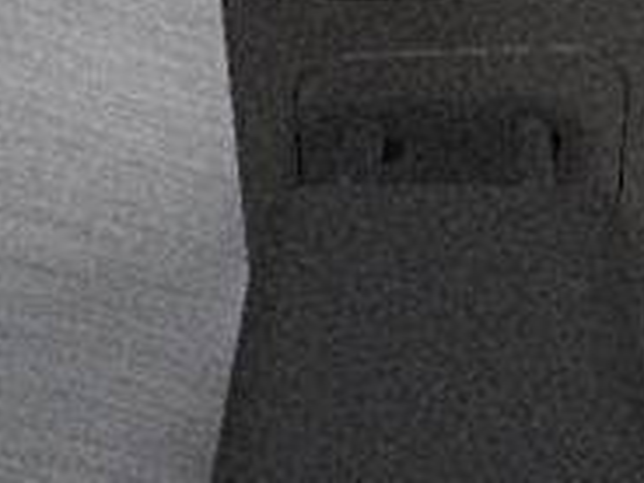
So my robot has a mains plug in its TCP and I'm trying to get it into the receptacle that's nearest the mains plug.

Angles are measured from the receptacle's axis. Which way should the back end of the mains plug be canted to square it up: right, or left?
It should be canted right.
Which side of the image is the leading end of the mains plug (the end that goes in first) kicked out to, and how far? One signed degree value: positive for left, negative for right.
-2.5°
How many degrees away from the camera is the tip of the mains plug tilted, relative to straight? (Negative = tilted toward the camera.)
4.2°
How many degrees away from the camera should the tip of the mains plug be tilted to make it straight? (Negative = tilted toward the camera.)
-4.2°
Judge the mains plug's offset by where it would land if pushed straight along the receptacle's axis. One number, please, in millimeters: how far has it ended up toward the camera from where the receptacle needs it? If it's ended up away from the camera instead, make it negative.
+6.6 mm
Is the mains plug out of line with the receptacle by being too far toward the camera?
Yes
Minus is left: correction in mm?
1.6 mm
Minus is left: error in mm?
-1.6 mm
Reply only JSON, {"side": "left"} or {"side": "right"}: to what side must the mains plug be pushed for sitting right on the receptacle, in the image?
{"side": "right"}
